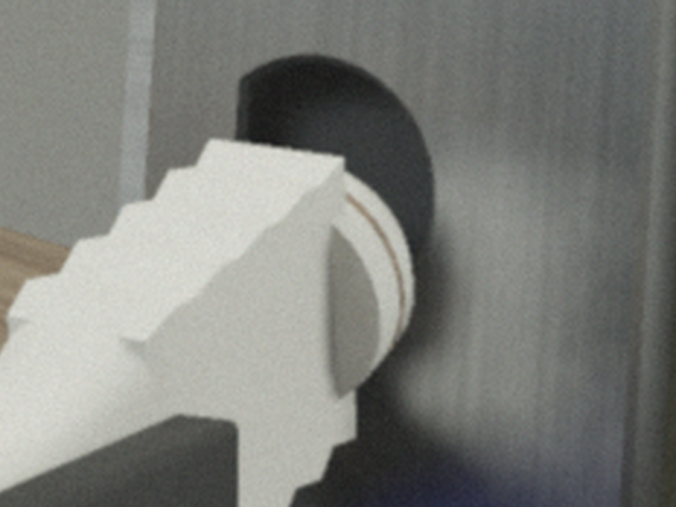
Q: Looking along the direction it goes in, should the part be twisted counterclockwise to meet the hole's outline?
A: Yes.
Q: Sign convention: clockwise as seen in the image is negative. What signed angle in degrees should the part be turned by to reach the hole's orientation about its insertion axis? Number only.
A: 2
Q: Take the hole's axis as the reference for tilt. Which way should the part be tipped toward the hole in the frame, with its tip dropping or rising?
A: dropping
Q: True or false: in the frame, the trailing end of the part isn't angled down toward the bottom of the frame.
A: False
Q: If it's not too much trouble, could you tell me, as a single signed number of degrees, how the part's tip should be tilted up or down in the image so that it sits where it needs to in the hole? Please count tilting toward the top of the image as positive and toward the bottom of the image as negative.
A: -17°
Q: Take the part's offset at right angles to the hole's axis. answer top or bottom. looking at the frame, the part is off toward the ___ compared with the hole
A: bottom
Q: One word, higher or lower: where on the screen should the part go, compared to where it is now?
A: higher
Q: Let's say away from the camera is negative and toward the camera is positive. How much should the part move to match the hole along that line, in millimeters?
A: -1.3 mm
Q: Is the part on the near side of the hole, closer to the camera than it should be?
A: Yes
